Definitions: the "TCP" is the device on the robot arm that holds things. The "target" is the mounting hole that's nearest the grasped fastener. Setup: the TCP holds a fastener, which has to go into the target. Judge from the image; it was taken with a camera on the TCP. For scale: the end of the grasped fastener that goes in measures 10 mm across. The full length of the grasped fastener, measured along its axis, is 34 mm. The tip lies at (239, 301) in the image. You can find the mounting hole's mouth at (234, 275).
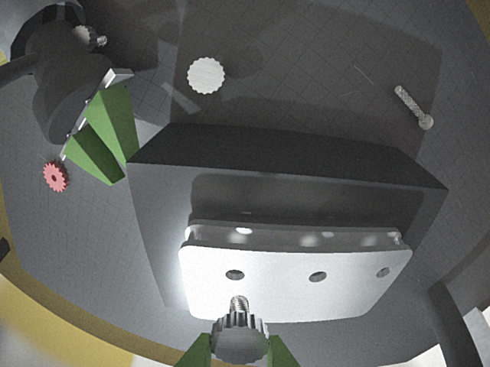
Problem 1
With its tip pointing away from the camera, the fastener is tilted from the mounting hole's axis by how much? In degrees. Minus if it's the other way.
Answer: 26
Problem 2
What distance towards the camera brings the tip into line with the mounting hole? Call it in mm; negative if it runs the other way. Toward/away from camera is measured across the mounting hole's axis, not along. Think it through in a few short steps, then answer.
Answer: Tip at (239, 301), mounting hole at (234, 275)
Gap along the axis ≈ 17.3 mm
Pushed straight in, it lands at (240, 276)
Its miss has a component of 0.6 px farther from the camera
Scale that way ≈ 1.02 px/mm
Offset = 0.6 / 1.02 = 0.6 mm
Final answer: 0.6
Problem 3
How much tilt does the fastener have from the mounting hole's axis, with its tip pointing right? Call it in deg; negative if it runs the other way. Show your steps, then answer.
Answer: Tip at (239, 301)
30 mm back along its center line: (239, 340)
If it were straight, that would be at (236, 355)
The difference has a component of 1.7 px right
At about 2.35 px/mm, that's 1.7 / 2.35 = 0.7 mm
Its rear end leans asin(0.7 / 30) = 1° that way, so its tip points left
Final answer: -1
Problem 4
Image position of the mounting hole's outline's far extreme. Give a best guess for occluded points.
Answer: (234, 280)
